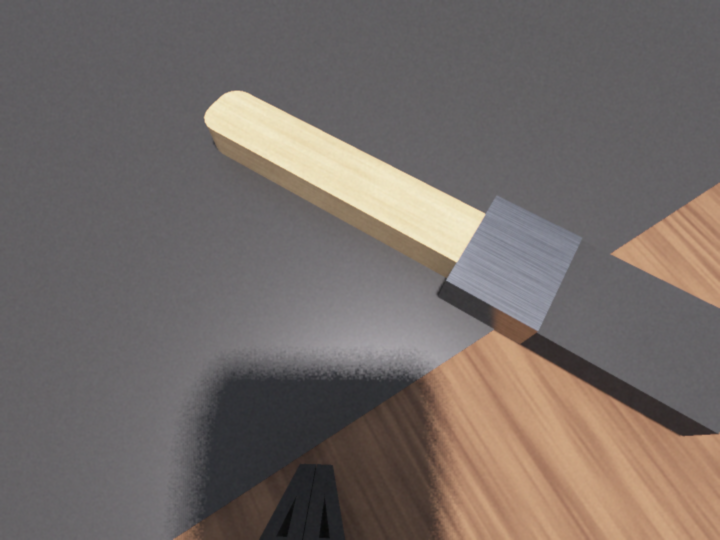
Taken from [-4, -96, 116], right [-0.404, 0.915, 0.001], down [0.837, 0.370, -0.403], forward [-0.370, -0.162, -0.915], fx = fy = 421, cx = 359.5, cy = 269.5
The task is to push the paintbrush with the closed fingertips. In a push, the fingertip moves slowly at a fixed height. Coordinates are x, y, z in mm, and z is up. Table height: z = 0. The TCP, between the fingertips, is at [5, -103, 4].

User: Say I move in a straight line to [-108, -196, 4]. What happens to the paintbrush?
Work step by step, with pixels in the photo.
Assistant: The push goes from [316, 480] to [226, 58].
In the photo, it goes mostly up.
The center of mass is at [461, 244].
The push's line passes left of the center of mass.
Pushing up, left of the center of mass, turns it clockwise.
Answer: It slides, and turns clockwise by about 10° (seen from above).

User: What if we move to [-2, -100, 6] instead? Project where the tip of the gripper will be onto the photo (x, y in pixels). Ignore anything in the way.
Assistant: [340, 455]

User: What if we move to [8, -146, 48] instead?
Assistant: [32, 393]

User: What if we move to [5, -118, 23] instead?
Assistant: [239, 451]

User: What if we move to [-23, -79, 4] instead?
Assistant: [449, 412]
